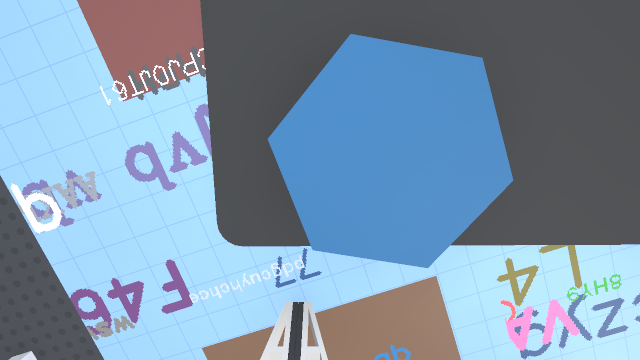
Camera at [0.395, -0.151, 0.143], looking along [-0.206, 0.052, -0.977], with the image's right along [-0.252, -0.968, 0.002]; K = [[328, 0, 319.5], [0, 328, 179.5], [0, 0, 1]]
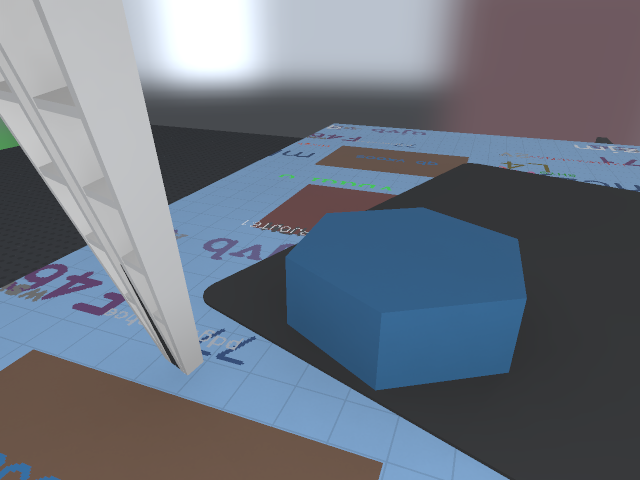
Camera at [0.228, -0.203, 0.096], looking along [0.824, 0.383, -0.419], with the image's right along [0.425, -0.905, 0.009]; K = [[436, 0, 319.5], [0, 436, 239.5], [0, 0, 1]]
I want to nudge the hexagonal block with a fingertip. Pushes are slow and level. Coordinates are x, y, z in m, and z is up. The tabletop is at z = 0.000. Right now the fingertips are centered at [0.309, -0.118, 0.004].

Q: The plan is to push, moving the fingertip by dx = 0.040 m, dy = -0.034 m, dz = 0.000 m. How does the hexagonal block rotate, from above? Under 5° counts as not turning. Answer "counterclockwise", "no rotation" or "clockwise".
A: no rotation
